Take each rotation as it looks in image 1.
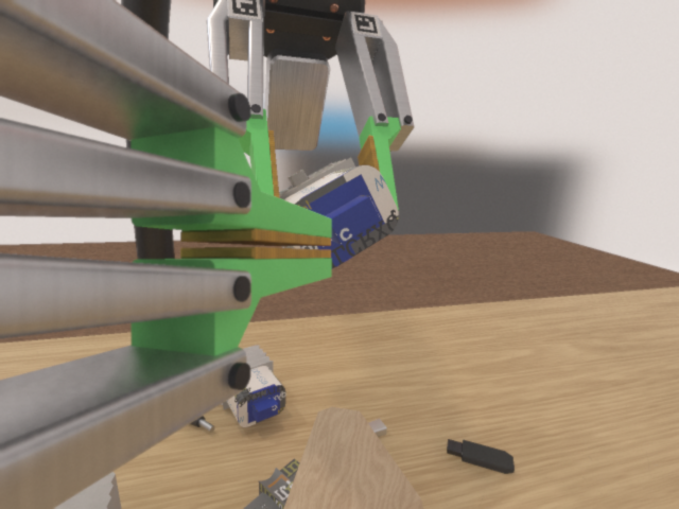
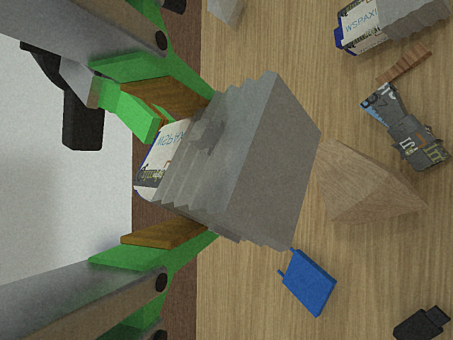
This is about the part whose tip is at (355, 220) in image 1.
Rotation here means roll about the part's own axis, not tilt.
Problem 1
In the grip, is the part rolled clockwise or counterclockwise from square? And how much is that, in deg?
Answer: Counterclockwise, 29°

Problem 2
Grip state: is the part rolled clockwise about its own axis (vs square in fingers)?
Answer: No

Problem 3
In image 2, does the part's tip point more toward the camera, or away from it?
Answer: Away
